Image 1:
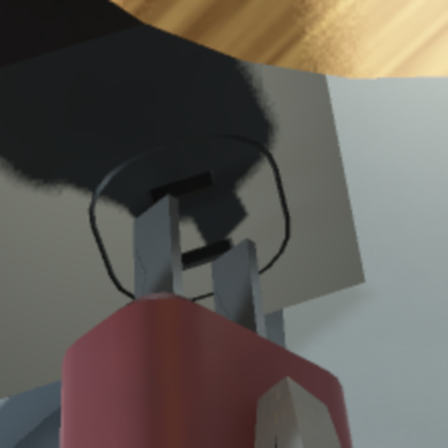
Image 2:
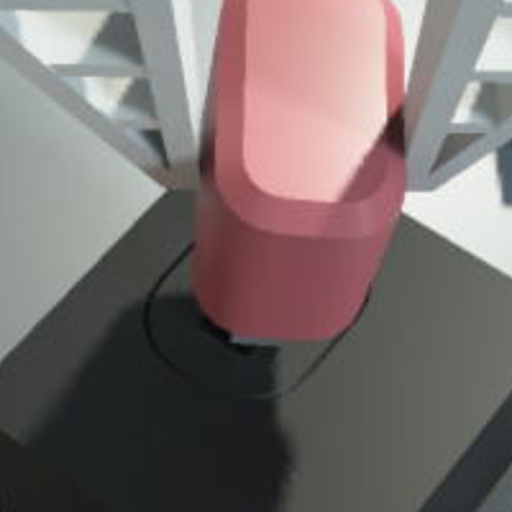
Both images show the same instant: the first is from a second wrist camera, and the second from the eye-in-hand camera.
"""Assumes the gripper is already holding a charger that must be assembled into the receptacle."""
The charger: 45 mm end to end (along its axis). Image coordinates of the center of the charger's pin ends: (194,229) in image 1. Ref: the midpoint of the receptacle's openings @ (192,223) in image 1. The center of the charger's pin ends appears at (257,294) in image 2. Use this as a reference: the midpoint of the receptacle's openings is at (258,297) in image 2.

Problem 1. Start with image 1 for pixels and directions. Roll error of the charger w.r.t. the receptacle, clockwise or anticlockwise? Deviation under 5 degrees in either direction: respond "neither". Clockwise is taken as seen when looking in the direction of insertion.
anticlockwise
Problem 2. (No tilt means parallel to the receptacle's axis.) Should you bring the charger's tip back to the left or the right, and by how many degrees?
The left, 9°
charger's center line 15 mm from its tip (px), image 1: (202,340)
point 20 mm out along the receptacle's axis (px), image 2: (257,202)
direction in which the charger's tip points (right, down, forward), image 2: [-0.14, 0.37, 0.92]
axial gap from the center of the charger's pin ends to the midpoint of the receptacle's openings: 1.2 mm
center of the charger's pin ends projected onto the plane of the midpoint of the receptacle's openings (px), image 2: (257,299)
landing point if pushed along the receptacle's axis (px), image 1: (192,222)
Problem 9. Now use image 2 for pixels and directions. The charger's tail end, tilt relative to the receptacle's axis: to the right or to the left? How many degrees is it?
8 degrees right
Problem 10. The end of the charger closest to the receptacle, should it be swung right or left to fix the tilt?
It should be swung right.
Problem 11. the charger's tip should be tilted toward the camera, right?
yes
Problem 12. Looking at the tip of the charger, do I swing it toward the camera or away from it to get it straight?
Toward
